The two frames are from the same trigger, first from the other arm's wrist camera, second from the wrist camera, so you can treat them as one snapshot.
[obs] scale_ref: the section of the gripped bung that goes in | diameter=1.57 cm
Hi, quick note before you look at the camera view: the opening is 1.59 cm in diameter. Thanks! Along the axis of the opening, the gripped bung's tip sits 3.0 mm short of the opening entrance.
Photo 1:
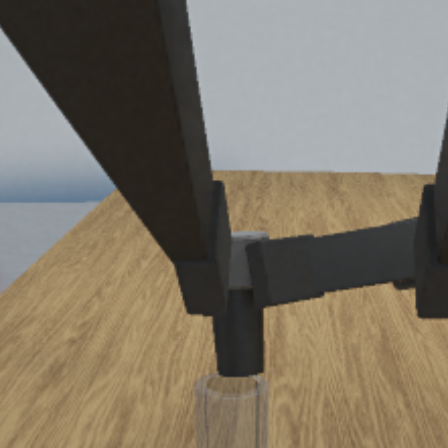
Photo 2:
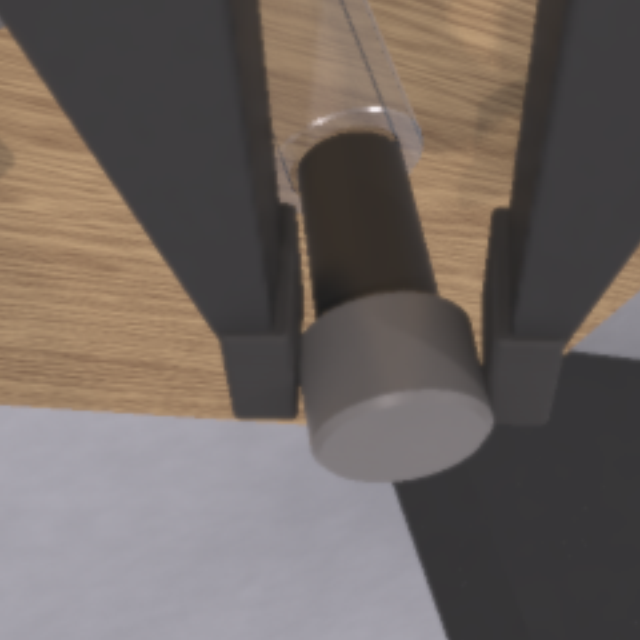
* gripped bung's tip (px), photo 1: (241,371)
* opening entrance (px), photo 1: (231,383)
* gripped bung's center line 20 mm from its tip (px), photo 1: (236,306)
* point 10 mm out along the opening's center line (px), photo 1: (231,352)
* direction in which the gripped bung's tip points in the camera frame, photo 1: [0.05, 0.98, 0.17]
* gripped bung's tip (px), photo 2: (350,167)
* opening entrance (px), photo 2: (345,165)
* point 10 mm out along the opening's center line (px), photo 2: (367,224)
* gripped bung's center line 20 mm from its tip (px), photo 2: (374,293)
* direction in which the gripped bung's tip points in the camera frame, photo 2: [-0.16, -0.87, 0.46]
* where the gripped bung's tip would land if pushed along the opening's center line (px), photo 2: (344,149)
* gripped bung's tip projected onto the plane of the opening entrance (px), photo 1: (241,381)
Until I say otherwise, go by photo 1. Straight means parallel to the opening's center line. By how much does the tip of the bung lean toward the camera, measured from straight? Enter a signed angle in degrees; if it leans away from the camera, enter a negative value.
8°
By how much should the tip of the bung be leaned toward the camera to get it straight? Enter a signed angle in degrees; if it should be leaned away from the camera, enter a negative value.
-8°
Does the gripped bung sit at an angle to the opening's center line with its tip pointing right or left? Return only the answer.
right
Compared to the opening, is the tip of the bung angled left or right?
Right.
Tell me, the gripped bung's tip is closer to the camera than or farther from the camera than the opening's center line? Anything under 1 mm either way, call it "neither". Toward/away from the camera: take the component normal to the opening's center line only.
farther
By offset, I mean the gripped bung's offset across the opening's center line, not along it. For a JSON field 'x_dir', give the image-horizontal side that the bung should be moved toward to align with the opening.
left
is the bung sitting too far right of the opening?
yes
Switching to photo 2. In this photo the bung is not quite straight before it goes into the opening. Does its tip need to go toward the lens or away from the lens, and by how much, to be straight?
Toward the lens, 3°
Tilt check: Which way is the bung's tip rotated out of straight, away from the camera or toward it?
The tip is rotated 3° away from the camera.
